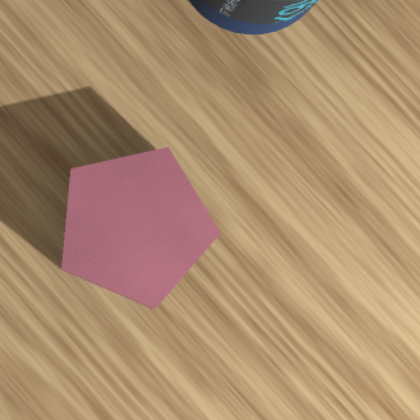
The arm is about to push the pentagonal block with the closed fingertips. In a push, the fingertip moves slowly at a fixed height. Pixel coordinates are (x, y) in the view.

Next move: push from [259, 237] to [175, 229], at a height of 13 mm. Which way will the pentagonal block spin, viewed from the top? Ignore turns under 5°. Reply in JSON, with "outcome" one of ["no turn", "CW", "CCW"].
{"outcome": "no turn"}
